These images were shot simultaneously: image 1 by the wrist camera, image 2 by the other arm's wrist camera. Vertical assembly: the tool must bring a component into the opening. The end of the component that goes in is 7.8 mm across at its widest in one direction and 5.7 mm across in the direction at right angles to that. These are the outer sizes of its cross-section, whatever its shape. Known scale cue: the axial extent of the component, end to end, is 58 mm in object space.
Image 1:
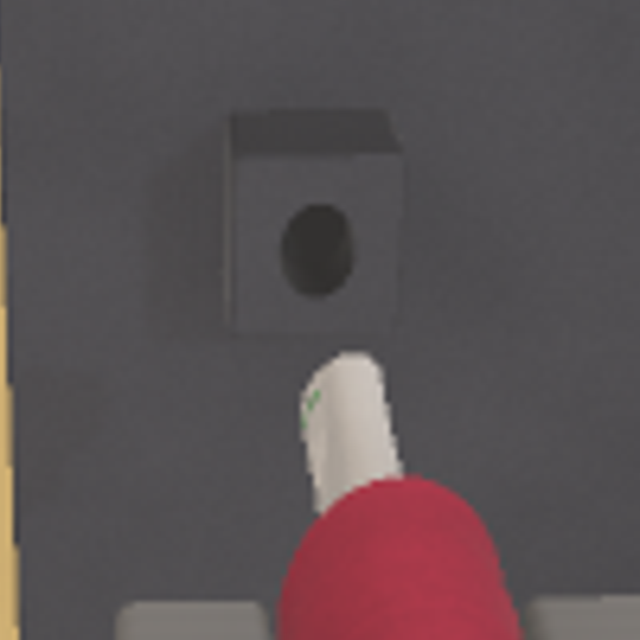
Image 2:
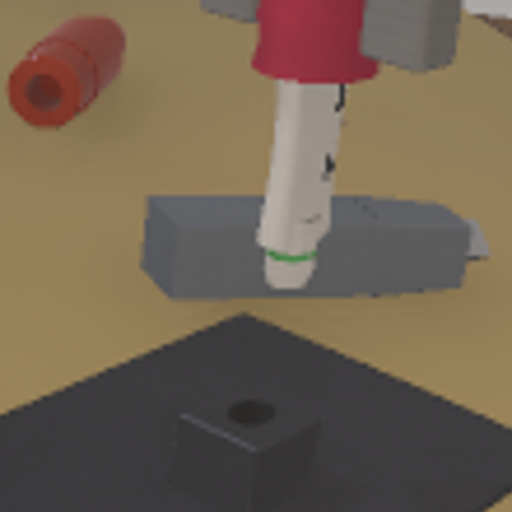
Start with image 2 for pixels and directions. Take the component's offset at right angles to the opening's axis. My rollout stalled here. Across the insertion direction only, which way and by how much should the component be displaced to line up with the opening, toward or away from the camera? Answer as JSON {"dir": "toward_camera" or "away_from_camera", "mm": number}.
{"dir": "toward_camera", "mm": 3}
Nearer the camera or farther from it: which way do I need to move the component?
Nearer the camera.
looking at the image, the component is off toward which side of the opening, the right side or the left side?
the right side
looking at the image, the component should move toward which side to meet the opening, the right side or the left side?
the left side
